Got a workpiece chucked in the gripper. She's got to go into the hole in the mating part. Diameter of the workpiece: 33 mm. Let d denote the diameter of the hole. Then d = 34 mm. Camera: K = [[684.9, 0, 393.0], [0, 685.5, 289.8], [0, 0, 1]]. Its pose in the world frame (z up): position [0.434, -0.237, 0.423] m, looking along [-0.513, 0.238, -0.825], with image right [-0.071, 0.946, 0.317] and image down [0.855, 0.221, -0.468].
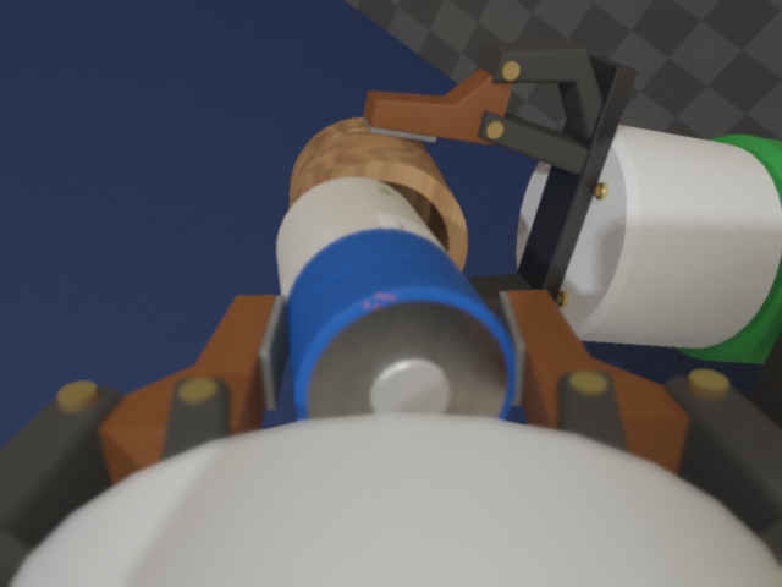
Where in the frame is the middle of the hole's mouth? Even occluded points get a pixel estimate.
(378, 250)

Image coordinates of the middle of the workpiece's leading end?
(350, 248)

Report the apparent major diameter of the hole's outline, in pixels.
143 px

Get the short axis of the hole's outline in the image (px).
130 px

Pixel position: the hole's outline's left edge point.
(308, 263)

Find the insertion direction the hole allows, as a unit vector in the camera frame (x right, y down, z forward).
[-0.11, -0.46, 0.88]

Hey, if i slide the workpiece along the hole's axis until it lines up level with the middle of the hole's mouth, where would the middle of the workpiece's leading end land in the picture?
(348, 236)

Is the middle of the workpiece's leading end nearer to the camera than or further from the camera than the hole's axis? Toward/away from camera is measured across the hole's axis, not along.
Nearer

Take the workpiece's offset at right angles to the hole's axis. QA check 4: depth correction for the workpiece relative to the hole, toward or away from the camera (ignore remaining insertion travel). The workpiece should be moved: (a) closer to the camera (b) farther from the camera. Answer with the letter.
b

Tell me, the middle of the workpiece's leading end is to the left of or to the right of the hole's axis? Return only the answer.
Left

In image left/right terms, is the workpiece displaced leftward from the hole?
Yes

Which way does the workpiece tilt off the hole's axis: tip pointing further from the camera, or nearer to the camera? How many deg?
Further, 3 degrees

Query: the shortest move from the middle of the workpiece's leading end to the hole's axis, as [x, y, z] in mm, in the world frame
[0.9, 7.8, -1.4]

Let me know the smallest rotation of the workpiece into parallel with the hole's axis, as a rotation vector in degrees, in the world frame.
[2, 5, -3]

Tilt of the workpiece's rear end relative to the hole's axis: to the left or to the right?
Right

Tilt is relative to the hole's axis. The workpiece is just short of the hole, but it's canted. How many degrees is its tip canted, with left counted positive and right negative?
+5°

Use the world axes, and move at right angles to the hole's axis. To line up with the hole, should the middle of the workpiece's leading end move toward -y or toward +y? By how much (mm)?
+y, 8 mm
